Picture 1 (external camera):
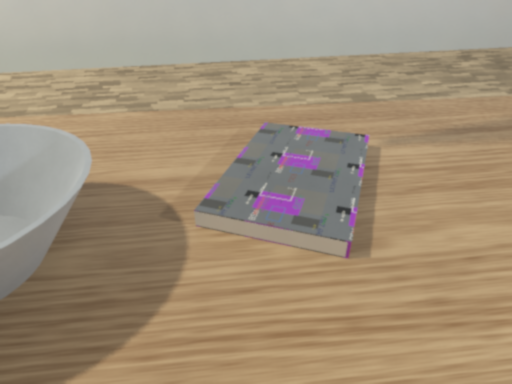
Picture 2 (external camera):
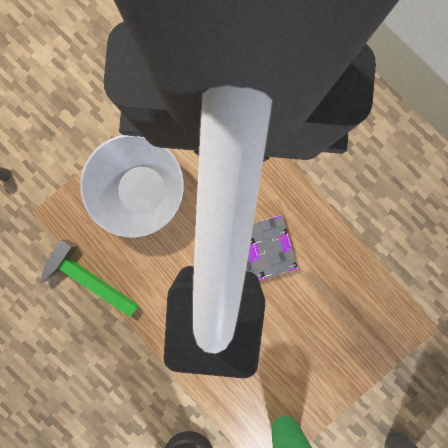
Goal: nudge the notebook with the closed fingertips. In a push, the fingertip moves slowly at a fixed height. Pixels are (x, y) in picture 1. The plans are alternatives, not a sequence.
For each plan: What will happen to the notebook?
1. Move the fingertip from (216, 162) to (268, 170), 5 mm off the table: It slides along with almost no turn.
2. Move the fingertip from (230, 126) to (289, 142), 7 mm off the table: It slides, and turns clockwise by about 15° (seen from above).
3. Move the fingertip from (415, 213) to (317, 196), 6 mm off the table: It slides, and turns clockwise by about 15° (seen from above).
